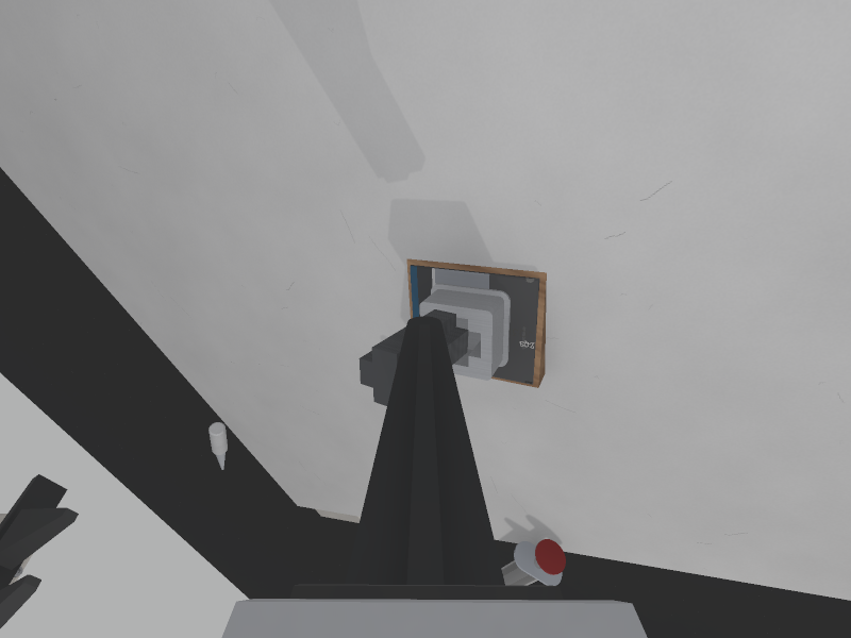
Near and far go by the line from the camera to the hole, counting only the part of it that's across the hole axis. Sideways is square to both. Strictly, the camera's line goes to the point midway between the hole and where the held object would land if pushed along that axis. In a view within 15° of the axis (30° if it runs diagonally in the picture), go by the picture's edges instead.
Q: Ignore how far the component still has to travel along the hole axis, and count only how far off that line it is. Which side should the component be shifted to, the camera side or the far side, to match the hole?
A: The far side, 4.8 mm.
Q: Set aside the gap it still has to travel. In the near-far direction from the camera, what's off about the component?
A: It's too near the camera.
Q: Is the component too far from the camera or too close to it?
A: Too close to the camera, by 4.8 mm.
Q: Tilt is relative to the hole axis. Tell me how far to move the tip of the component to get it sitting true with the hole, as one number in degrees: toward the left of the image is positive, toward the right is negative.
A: 6°
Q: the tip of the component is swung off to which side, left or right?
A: right
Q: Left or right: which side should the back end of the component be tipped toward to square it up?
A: Right
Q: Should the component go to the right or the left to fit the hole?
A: It should go to the right.
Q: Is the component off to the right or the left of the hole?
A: It's off to the left.
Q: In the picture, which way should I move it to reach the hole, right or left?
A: right
